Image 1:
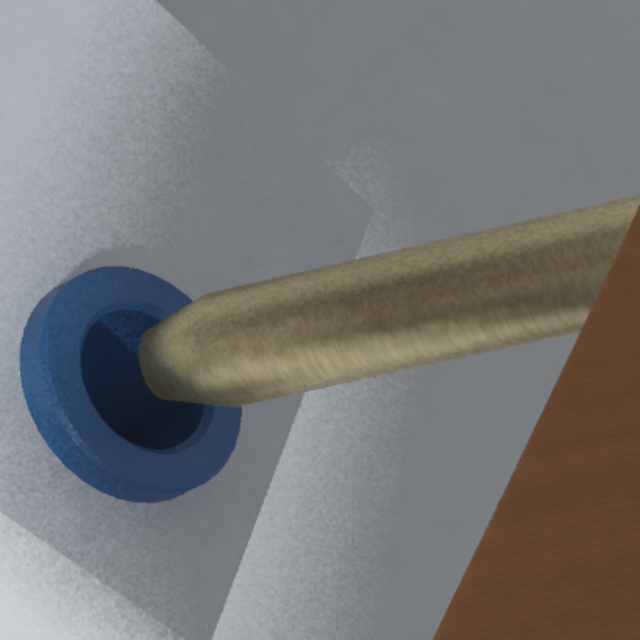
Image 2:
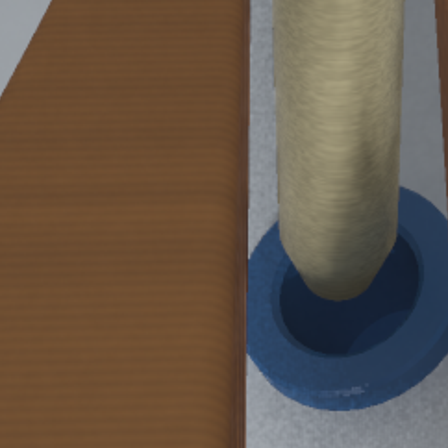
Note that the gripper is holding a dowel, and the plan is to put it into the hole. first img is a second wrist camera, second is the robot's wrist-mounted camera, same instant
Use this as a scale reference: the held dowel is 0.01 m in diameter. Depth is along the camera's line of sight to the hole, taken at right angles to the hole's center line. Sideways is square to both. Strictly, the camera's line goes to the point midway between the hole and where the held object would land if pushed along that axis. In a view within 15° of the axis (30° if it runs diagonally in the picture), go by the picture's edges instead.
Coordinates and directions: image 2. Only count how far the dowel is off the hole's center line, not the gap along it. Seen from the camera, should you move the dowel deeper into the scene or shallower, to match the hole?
Shallower
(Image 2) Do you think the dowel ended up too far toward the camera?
No
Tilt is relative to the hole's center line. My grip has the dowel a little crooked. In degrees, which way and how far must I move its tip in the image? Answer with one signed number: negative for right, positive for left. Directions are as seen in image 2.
-19.6°
